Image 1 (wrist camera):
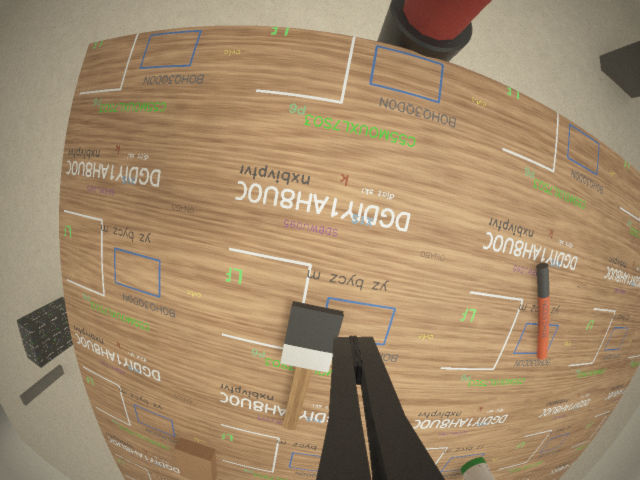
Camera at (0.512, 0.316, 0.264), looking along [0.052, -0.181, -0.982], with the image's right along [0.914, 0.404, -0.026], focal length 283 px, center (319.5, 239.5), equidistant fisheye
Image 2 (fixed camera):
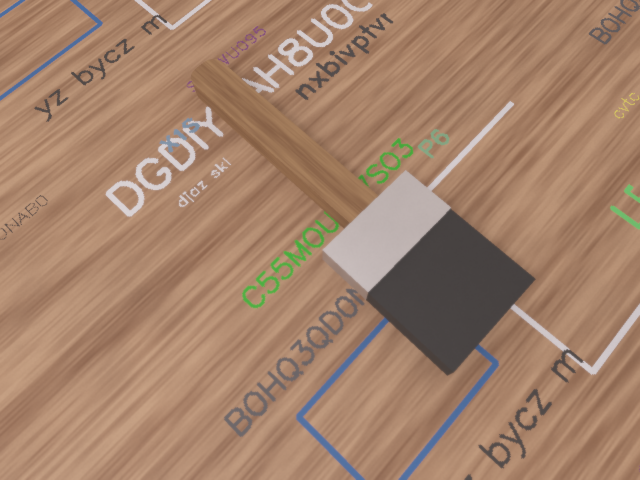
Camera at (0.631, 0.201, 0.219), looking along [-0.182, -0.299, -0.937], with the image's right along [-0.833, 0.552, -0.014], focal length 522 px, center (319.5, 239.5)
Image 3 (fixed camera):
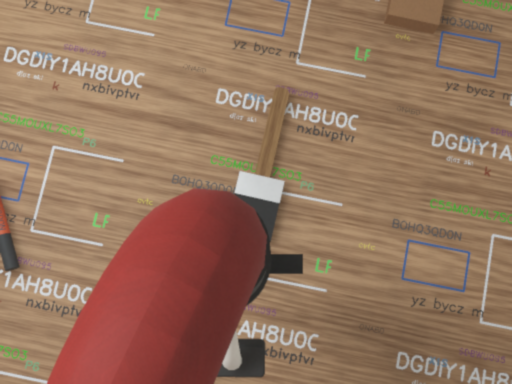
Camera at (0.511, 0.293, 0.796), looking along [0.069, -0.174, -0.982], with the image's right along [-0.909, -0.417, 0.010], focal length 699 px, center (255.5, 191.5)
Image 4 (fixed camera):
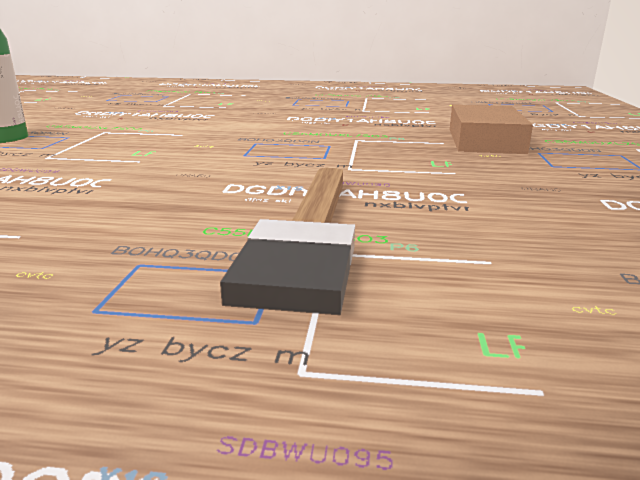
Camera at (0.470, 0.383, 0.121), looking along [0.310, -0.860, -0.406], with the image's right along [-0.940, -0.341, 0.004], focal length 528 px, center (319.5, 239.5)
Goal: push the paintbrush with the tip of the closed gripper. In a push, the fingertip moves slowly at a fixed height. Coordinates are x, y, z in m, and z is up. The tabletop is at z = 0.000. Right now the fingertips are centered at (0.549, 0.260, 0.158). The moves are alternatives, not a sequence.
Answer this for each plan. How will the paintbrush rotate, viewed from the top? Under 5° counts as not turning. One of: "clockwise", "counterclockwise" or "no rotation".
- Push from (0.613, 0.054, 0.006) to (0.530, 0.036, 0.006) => clockwise
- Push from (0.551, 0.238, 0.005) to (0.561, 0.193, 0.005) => no rotation
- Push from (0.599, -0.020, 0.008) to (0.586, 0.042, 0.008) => no rotation
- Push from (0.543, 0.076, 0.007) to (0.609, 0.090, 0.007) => counterclockwise
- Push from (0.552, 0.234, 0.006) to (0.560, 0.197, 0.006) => no rotation
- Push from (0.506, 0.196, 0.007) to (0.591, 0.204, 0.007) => clockwise
